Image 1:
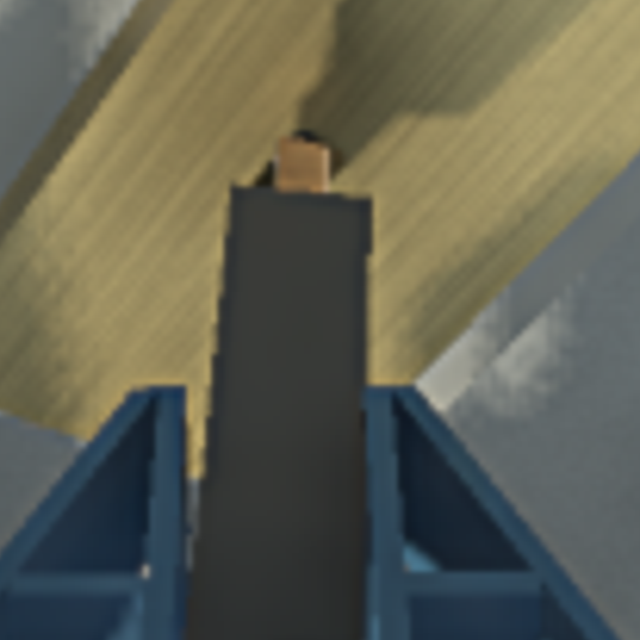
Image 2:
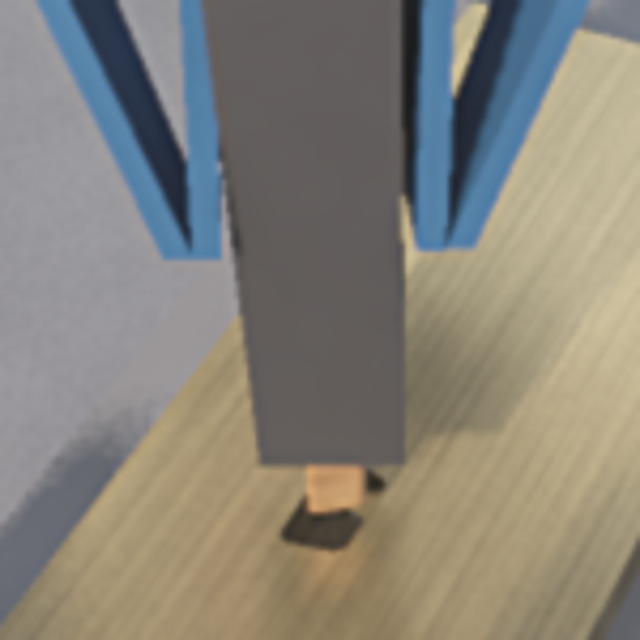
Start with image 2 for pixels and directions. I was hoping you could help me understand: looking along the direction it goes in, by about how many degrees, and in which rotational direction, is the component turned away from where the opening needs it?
25° counterclockwise
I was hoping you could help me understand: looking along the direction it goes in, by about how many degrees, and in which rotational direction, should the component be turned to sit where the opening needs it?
25° clockwise
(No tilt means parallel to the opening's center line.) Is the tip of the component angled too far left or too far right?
Too far right
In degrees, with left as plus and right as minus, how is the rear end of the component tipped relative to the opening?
+2°
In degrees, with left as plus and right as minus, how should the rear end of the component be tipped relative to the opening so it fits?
-2°
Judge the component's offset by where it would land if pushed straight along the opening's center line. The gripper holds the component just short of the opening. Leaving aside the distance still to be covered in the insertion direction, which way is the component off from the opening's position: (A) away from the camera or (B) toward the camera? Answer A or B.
A
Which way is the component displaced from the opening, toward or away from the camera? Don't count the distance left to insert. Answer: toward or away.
away
